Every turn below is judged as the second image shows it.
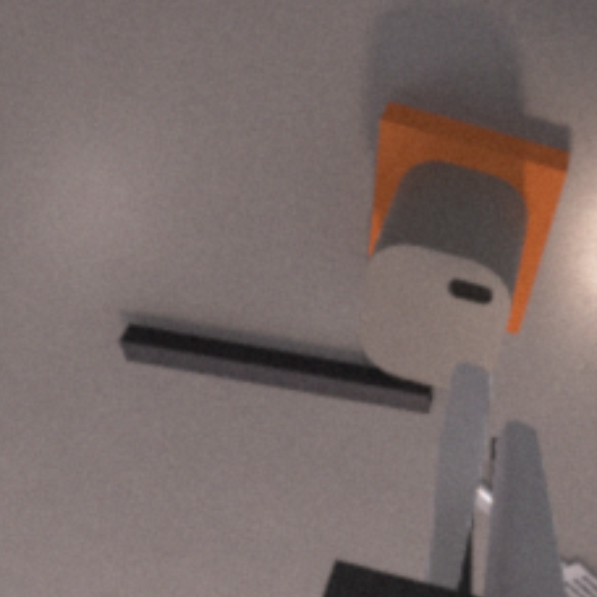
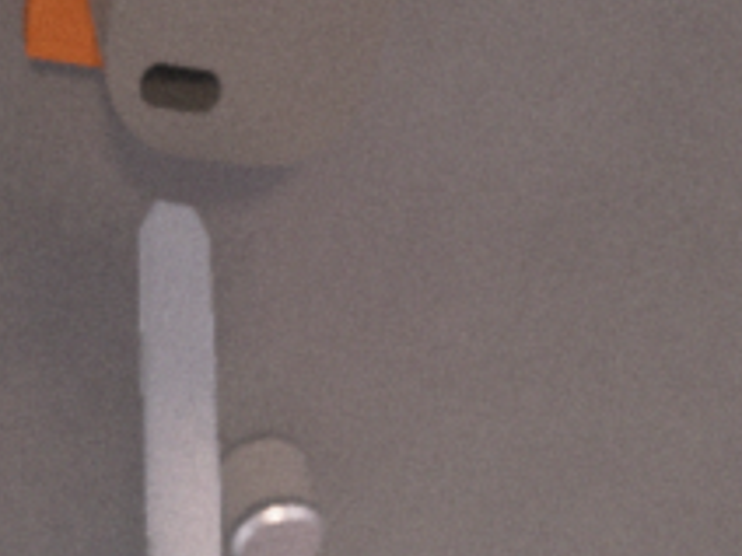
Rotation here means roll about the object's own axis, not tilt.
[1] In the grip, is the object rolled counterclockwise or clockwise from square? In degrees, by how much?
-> Counterclockwise, 12°

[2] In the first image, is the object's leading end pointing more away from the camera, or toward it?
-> Away
